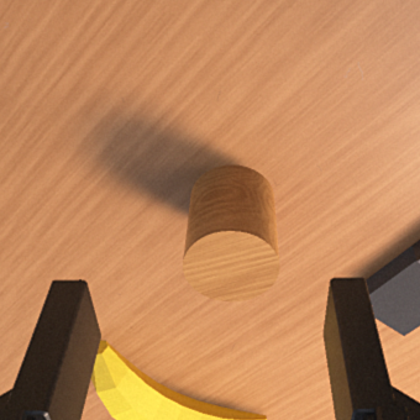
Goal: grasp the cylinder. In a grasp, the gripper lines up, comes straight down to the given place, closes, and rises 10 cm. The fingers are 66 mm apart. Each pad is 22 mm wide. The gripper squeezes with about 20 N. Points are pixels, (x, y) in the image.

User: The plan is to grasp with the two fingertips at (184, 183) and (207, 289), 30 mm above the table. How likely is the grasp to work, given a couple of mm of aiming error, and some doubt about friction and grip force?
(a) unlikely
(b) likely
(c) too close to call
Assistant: b
